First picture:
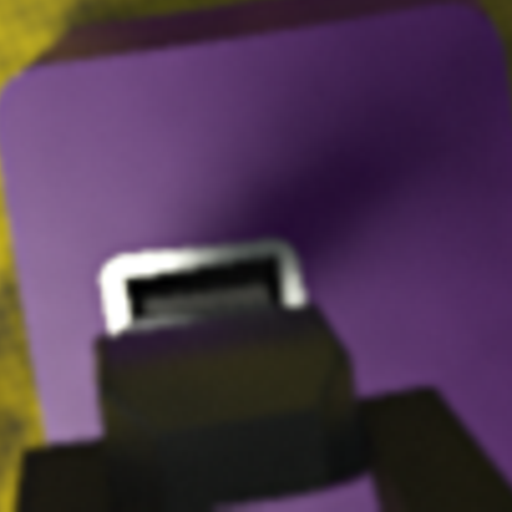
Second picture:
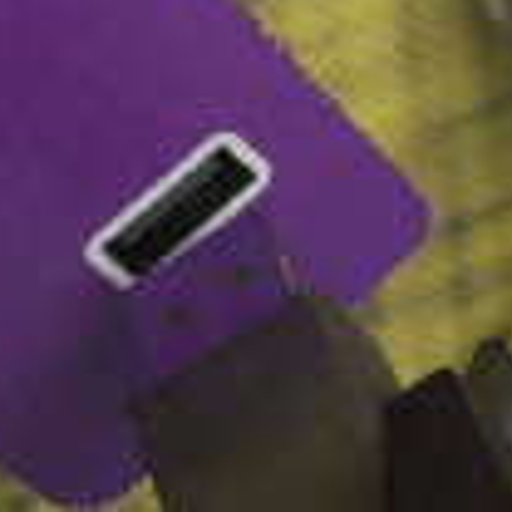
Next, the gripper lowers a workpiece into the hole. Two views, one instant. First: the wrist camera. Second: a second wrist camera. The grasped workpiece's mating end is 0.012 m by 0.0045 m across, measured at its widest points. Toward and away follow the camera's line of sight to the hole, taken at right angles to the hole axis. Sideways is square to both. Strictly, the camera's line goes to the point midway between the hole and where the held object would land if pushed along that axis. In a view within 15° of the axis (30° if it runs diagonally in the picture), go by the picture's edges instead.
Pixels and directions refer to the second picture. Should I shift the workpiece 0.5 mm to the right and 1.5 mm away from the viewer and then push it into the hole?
No. Tilt the workpiece's back end 9 deg to the right and 3 deg toward the viewer, pivoting on its tip. Then make that move, and push it straight in.
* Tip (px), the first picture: (201, 339)
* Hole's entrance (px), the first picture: (203, 293)
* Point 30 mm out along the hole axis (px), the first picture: (164, 415)
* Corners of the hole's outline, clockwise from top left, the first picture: (118, 274), (278, 253), (288, 311), (128, 332)
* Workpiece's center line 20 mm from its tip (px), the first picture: (224, 409)
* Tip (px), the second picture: (203, 259)
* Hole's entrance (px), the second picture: (179, 213)
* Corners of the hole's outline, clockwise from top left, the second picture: (97, 248), (222, 142), (259, 176), (136, 281)
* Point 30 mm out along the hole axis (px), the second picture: (353, 450)
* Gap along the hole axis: 7.7 mm
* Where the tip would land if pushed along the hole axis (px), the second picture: (165, 204)
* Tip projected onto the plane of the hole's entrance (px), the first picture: (209, 311)

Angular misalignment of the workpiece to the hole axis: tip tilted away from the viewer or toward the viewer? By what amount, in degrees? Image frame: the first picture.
5 deg away

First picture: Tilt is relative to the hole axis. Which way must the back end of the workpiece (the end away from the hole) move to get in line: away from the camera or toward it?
Away from the camera
